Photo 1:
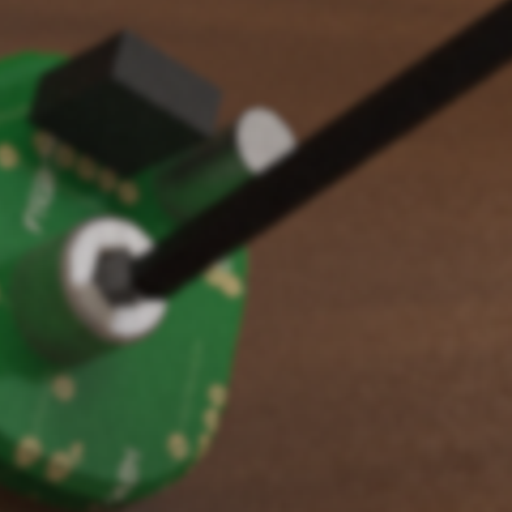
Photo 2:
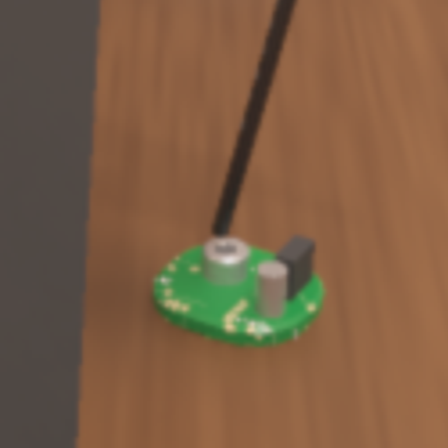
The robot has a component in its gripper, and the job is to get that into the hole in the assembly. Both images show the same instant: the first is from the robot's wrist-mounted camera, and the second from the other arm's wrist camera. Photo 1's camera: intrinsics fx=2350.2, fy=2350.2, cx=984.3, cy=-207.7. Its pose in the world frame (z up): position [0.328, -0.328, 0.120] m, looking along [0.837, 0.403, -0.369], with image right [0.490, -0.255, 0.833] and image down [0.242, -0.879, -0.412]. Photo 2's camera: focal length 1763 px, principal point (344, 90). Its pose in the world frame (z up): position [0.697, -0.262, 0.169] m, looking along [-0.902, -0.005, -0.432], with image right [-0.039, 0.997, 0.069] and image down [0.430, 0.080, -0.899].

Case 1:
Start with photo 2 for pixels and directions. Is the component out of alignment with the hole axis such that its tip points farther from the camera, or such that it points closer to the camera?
Farther

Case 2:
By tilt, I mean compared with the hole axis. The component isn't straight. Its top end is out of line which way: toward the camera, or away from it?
toward

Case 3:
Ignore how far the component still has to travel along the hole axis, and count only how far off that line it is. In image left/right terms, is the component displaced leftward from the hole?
Yes

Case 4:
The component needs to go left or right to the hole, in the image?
Right

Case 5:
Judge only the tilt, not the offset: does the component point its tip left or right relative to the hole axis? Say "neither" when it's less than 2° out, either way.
Left
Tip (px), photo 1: (144, 283)
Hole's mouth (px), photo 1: (119, 276)
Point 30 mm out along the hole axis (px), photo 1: (485, 100)
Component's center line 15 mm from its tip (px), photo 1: (329, 154)
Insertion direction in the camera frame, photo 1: [-0.83, 0.41, 0.37]
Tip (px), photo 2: (219, 233)
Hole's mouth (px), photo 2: (225, 248)
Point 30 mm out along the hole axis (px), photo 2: (233, 93)
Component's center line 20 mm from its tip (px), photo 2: (245, 140)
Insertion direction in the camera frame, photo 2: [-0.07, 0.90, 0.43]
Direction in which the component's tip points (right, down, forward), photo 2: [-0.26, 0.82, 0.51]
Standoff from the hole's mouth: 3 mm
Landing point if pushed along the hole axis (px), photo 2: (218, 246)
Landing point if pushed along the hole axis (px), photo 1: (115, 297)

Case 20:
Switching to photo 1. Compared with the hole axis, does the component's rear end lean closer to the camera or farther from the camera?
Farther
